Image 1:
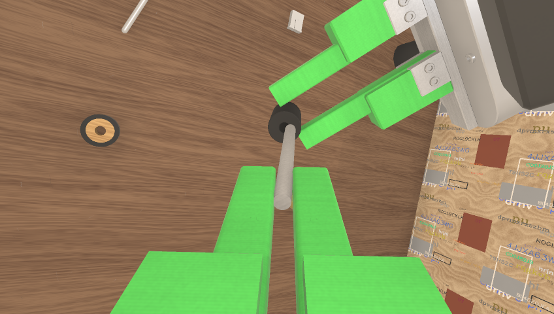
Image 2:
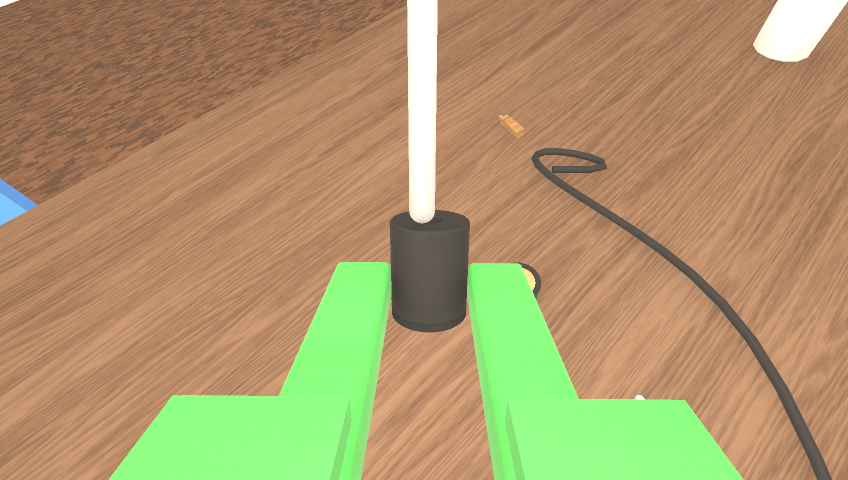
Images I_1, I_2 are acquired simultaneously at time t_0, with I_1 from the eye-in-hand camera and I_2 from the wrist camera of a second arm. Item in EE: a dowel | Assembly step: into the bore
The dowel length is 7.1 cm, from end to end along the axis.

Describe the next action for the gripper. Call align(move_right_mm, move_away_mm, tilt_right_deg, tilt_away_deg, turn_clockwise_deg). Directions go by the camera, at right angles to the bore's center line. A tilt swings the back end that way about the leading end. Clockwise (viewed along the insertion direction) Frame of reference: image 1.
align(-3.4, 0.5, 0, 0, 0)
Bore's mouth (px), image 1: (284, 127)
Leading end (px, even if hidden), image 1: (290, 128)
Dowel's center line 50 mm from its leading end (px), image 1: (285, 169)
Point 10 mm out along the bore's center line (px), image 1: (283, 134)
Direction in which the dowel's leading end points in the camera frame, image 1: [0.07, -0.42, 0.91]
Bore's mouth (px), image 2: (429, 219)
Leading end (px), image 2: (422, 222)
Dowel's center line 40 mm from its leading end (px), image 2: (422, 21)
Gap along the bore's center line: 0 mm
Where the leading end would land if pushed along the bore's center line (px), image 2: (422, 223)
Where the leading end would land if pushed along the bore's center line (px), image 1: (290, 127)
